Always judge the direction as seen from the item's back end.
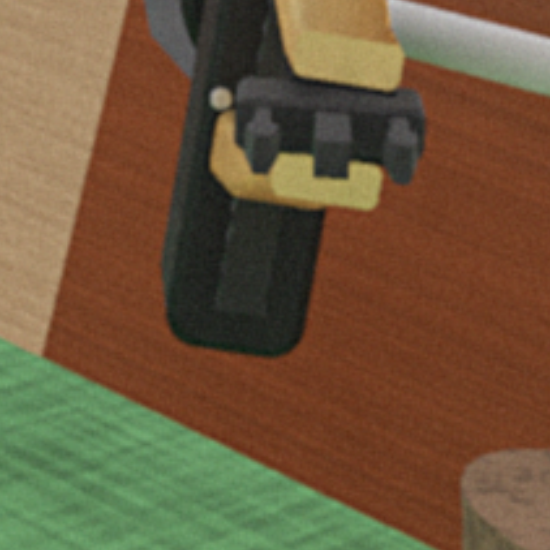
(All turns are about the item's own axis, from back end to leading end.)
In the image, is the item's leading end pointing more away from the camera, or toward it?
toward
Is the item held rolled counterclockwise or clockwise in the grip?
clockwise
